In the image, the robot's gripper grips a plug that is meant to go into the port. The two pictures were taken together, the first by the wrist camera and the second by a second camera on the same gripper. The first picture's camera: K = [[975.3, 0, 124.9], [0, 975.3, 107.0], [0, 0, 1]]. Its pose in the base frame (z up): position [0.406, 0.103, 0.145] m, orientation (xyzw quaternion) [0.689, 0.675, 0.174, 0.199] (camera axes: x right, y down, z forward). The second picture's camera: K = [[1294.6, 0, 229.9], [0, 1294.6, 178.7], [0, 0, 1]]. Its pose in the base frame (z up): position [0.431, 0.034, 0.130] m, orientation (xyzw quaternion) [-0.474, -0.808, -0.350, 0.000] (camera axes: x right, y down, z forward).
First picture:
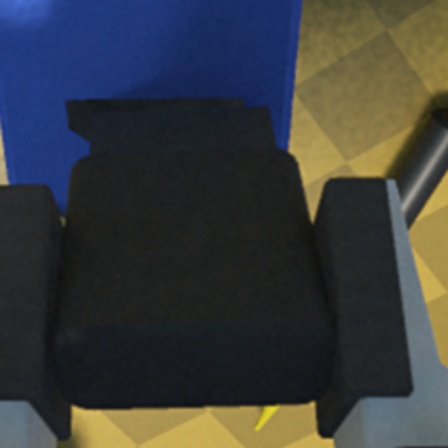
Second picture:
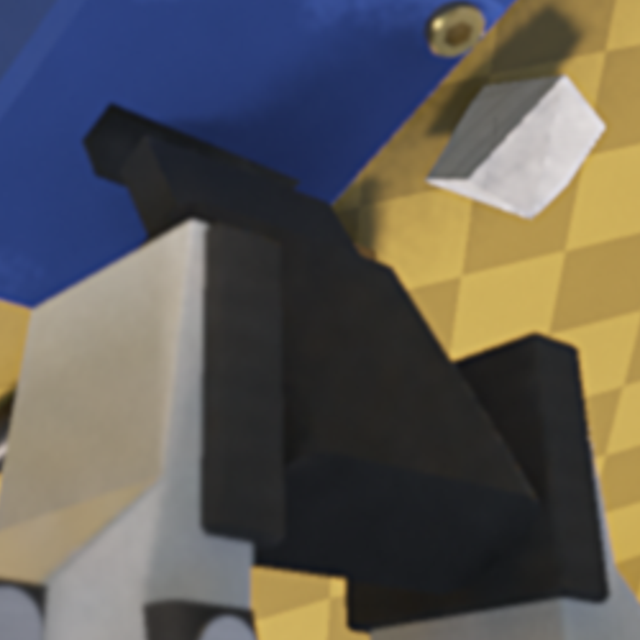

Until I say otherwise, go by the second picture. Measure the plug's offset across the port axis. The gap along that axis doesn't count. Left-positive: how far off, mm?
-2.2 mm

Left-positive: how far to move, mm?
2.2 mm

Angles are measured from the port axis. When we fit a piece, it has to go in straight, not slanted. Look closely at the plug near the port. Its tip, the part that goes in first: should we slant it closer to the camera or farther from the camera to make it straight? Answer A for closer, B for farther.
A

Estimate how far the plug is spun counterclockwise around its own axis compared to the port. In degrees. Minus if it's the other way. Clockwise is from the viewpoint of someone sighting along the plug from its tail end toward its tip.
2

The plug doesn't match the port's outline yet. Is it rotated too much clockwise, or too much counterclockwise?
It's rotated too much counterclockwise.

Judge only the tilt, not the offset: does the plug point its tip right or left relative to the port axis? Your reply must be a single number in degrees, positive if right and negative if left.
-4

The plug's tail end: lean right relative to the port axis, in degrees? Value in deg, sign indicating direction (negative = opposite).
4

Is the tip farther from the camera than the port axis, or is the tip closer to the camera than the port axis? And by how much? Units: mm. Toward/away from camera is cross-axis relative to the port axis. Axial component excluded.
2.7 mm farther

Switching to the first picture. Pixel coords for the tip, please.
x=181, y=131

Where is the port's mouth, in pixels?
x=154, y=122

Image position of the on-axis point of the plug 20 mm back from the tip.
x=186, y=228

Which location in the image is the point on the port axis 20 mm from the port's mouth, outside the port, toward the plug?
x=154, y=226

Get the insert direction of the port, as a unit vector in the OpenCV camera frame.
[0.03, -0.60, 0.80]

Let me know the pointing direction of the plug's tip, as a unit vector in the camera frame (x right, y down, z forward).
[0.02, -0.54, 0.84]

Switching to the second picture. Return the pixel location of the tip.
x=219, y=197

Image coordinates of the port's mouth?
x=186, y=173

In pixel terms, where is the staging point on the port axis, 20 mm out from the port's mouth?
x=242, y=321

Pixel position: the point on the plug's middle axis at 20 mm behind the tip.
x=291, y=337

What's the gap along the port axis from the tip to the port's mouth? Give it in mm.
2.1 mm

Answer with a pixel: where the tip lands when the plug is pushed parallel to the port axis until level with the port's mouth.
x=214, y=183

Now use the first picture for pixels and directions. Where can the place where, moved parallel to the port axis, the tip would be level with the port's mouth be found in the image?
x=180, y=122

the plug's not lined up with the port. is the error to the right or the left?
to the right

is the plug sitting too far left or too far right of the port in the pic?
too far right
